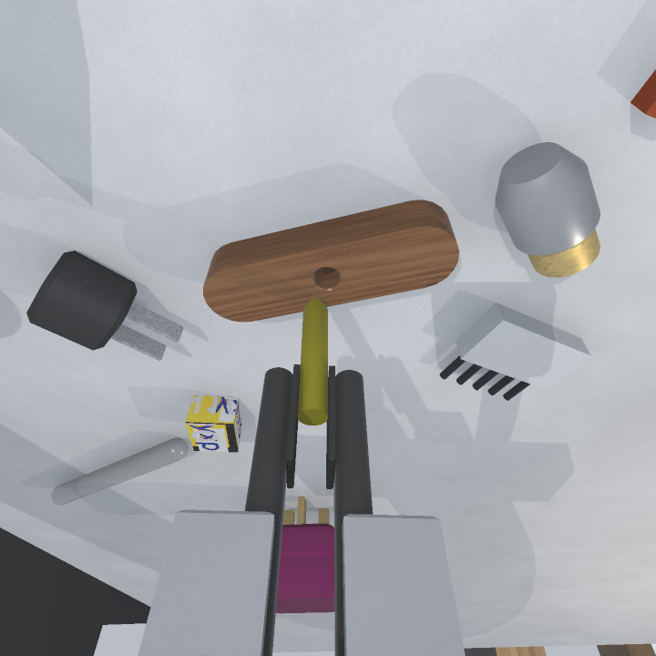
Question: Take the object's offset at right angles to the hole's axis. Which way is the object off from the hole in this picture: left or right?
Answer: left

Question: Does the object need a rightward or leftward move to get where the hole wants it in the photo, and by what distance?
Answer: Rightward, 3.0 mm

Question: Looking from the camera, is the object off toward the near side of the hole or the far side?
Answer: Far side

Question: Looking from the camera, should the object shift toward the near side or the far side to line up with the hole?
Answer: Near side
